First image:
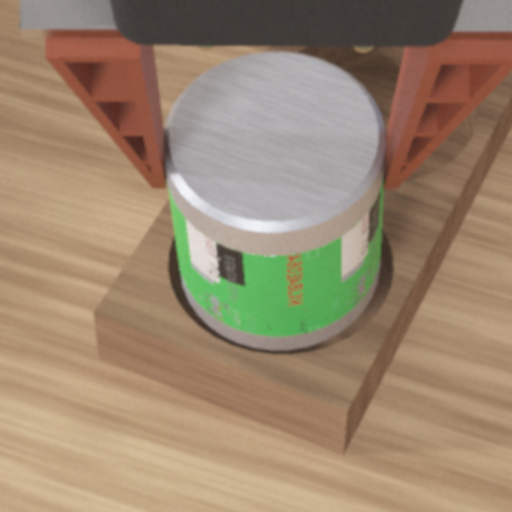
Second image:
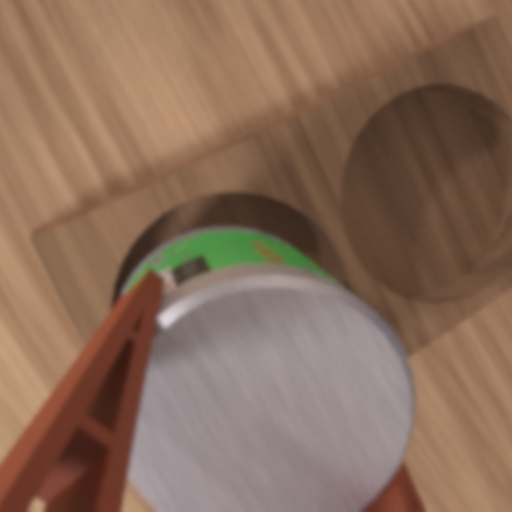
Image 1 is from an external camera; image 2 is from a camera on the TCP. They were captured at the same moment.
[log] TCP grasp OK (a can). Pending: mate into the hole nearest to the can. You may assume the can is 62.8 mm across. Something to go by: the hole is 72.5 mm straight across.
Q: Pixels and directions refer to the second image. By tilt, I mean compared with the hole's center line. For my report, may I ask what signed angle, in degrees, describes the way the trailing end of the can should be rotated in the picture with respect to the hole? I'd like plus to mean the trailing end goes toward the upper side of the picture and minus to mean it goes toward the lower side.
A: +3°
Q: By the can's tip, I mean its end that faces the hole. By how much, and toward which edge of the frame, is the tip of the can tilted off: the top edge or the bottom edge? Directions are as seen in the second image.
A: 3° toward the top edge
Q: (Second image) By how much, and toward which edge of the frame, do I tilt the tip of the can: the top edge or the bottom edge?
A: 3° toward the bottom edge
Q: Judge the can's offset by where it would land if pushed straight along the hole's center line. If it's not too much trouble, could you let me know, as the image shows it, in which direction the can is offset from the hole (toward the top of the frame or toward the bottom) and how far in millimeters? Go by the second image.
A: Toward the bottom of the frame, 4 mm
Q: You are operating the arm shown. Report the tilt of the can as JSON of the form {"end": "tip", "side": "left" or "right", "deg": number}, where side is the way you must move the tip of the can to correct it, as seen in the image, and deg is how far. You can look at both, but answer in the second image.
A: {"end": "tip", "side": "left", "deg": 6}
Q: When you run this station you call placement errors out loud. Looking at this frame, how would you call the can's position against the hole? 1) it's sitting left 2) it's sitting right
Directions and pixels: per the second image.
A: 1
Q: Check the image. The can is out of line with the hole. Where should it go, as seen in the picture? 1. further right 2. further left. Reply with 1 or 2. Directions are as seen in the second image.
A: 1
